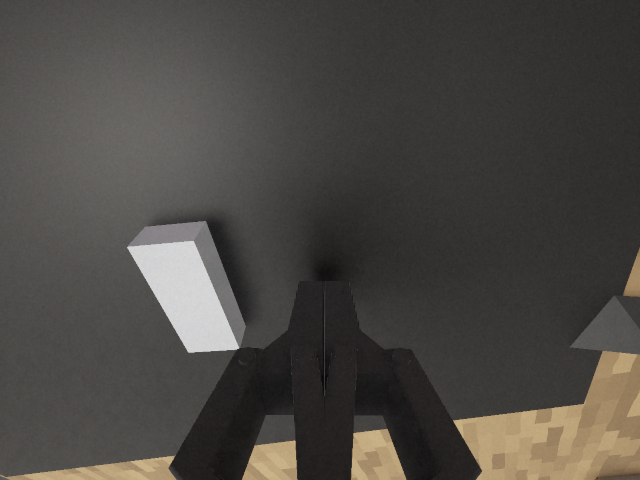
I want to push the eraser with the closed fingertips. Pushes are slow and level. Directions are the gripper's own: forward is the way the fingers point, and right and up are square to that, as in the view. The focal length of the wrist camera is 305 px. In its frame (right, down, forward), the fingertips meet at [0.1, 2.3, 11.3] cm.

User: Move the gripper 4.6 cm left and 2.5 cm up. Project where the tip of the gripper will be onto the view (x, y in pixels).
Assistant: [182, 248]

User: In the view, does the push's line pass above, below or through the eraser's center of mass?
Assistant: Above it

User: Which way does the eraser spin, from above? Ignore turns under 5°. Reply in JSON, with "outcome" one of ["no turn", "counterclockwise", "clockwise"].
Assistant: {"outcome": "counterclockwise"}

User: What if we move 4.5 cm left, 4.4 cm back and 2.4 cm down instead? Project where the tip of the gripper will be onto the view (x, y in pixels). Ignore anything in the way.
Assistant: [173, 468]

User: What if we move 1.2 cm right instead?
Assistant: [355, 302]

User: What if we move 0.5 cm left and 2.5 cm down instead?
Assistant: [312, 344]

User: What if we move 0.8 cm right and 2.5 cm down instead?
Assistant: [343, 345]
